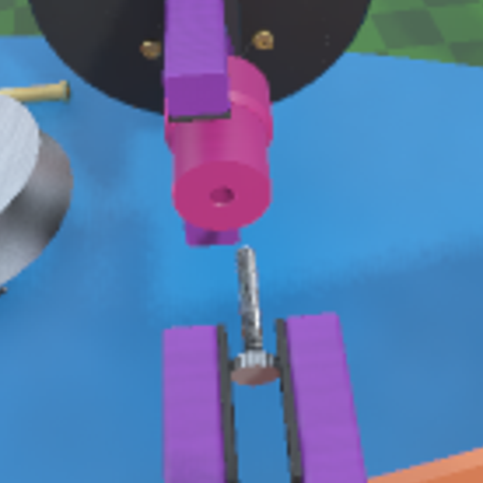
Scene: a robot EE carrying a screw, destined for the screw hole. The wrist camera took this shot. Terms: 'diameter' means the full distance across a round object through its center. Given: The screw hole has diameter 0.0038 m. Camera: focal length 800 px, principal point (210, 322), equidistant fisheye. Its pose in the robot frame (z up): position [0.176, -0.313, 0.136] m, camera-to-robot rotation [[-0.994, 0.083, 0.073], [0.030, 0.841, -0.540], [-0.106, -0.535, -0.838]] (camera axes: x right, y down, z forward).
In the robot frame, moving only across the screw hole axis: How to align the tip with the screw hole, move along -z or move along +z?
+z
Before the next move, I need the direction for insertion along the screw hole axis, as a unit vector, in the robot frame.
[0.00, -1.00, -0.05]
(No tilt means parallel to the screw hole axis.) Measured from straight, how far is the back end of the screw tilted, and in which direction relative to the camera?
7°, away from the camera
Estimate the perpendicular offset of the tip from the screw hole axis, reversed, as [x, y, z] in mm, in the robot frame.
[2.9, -0.2, 3.7]
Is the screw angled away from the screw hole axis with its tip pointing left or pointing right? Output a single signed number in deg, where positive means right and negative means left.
-1
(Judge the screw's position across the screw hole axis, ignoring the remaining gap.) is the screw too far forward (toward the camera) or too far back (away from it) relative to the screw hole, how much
too far back, 3.6 mm
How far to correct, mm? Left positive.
3.1 mm
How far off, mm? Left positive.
-3.1 mm
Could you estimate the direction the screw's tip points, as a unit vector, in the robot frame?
[0.01, -1.00, 0.07]
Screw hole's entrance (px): (222, 197)
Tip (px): (245, 252)
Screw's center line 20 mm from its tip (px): (254, 369)
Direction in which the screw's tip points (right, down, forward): [-0.04, -0.88, 0.48]
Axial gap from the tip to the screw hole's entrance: 8.6 mm
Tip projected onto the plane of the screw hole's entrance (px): (242, 211)
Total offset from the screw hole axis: 4.7 mm
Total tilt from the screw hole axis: 7°
